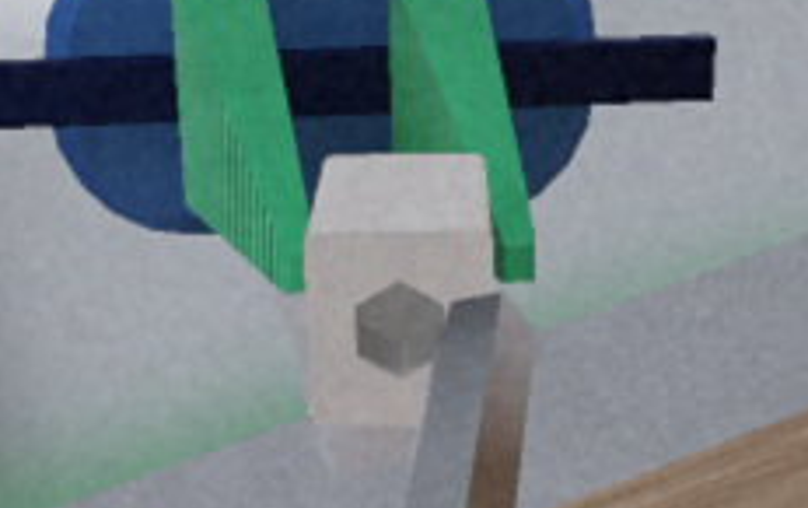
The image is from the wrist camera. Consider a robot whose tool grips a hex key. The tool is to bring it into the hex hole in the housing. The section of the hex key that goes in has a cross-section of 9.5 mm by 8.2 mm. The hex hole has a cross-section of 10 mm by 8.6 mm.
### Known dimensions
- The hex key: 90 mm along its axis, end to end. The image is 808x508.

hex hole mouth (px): (399, 330)
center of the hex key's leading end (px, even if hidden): (486, 336)
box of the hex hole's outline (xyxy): [355, 283, 444, 377]
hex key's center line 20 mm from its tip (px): (470, 424)
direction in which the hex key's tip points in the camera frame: [0.11, -0.52, 0.85]
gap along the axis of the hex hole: 11 mm
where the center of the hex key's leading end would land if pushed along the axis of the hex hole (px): (483, 302)
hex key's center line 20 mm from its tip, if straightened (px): (491, 405)
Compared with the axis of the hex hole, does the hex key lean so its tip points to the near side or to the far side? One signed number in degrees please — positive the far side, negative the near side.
-5
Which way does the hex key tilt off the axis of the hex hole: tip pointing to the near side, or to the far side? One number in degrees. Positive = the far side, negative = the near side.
-5
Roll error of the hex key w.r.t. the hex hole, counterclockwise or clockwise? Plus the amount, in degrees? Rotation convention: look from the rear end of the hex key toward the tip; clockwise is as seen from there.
18° clockwise
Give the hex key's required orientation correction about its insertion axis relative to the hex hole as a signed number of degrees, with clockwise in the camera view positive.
-18°
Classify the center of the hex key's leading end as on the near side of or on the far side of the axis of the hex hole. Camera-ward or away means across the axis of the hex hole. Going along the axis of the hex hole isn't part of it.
near side
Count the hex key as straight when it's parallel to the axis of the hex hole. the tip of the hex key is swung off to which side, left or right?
right
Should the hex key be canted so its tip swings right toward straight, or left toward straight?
Left
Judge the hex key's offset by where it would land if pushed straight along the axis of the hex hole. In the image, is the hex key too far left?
No
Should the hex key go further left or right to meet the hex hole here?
left
